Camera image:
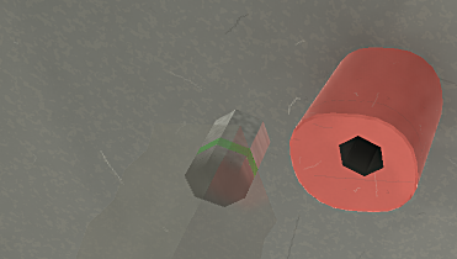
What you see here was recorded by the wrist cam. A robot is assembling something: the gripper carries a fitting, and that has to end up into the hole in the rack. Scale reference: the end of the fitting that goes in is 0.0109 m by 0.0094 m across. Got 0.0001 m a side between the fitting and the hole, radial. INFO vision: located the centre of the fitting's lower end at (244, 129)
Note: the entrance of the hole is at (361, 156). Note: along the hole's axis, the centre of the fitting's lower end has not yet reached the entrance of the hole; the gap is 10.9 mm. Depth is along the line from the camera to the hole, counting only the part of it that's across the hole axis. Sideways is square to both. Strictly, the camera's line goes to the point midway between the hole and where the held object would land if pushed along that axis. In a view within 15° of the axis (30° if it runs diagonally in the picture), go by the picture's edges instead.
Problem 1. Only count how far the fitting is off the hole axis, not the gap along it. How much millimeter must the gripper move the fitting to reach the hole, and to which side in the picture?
23.2 mm to the right
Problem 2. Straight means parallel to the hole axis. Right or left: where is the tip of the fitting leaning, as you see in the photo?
left
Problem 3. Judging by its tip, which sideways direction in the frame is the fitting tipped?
Left
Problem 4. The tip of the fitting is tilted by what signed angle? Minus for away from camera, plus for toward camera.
+5°
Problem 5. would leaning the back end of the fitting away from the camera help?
no
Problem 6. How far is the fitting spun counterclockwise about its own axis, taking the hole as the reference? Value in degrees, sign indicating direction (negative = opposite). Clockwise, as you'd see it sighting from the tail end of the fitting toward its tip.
0
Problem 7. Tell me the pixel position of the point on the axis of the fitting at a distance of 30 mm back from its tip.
(187, 242)
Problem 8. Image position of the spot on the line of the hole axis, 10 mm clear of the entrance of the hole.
(349, 181)
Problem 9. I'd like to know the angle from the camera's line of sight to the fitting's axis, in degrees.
46°
